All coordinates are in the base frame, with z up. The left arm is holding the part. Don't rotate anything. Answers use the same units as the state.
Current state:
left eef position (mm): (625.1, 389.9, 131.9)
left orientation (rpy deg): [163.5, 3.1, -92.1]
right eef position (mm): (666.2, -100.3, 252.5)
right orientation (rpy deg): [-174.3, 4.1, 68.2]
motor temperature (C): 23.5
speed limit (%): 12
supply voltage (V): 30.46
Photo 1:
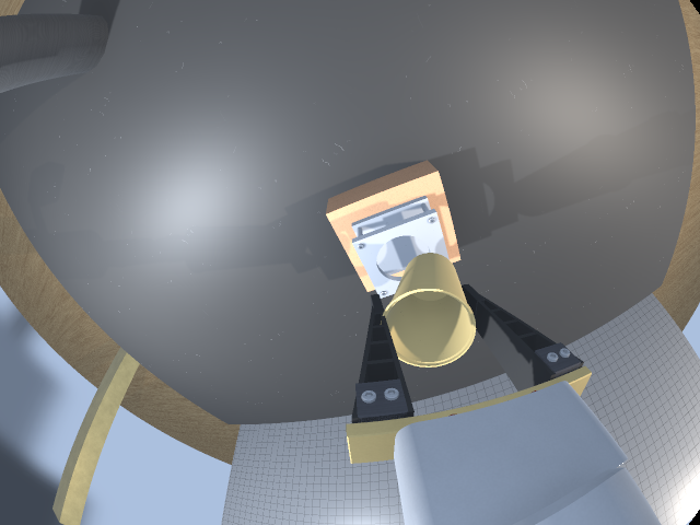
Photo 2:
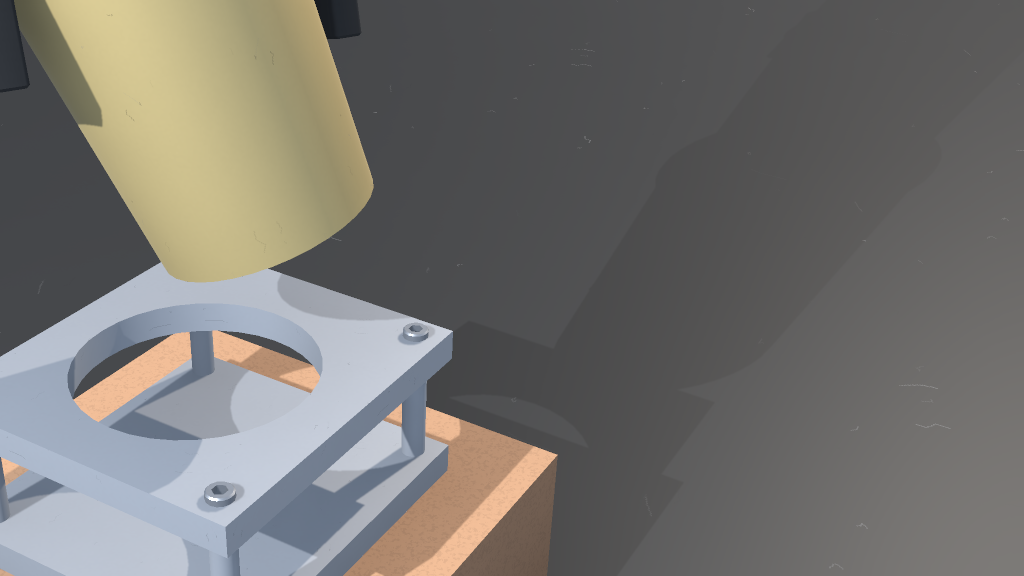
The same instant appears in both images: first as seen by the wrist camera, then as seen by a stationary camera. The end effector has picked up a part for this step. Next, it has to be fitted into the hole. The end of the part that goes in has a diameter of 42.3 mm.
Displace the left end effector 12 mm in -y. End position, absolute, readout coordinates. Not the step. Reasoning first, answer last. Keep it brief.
Now at (625.1, 389.9, 131.9)
Move by (0.0, -12.0, 0.0)
x: 625.1 + 0.0 = 625.1
y: 389.9 - 12.0 = 377.9
z: 131.9 + 0.0 = 131.9
So: (625.1, 377.9, 131.9)

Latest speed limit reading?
12%

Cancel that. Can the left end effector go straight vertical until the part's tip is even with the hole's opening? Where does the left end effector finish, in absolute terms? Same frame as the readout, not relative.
(625.1, 389.9, 105.5)
